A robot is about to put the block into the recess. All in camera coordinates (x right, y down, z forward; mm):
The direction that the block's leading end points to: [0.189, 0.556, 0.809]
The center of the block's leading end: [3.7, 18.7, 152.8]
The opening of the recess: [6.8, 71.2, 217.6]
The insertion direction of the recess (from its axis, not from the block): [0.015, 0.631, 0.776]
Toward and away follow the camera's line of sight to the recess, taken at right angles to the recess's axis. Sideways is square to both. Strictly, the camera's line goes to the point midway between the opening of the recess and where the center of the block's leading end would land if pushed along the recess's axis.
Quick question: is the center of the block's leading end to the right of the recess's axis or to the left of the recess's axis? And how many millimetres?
Left, 1.8 mm
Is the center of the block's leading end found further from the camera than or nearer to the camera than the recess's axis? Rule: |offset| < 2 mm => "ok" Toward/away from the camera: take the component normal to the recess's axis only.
ok
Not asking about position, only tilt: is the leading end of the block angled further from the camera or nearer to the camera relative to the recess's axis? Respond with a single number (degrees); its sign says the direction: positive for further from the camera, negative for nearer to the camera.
5
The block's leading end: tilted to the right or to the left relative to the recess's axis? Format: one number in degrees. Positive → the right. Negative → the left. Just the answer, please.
10
